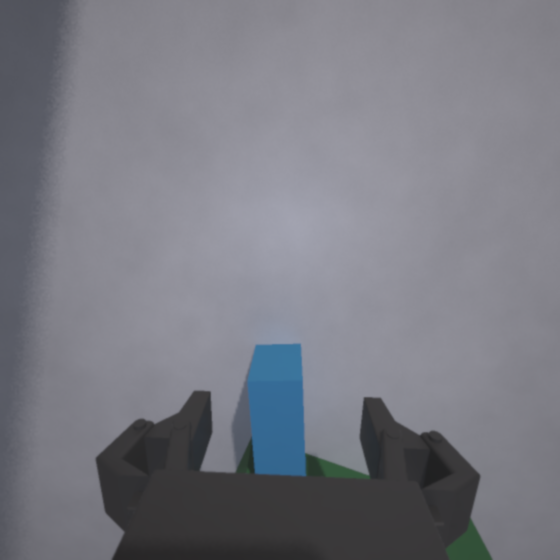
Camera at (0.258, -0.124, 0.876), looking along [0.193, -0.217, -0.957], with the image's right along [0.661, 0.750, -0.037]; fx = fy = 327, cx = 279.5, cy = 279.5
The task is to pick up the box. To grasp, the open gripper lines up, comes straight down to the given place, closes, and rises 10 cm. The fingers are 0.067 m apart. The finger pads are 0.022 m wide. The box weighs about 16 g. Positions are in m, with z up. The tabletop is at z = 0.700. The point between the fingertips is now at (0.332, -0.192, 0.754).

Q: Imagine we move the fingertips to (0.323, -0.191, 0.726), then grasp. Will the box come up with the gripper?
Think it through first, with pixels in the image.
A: Open fingertips: (212, 365) and (340, 370)
Their height above the table: 0.026 m
Way in: clear.
The fingers overlap it by 0.011 m from their tips.
Width at the pads: 0.027 m
Once gripped, the pads press on it head-on.
Weight: about 16 g
Center of mass: (279, 409), 0.028 m horizontally from the middle of where it's gripped
The pads can hold that.
Answer: Yes.

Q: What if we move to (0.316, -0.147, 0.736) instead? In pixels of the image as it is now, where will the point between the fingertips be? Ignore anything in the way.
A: (337, 314)

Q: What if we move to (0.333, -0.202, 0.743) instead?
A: (271, 412)

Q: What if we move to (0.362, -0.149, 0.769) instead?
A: (417, 431)
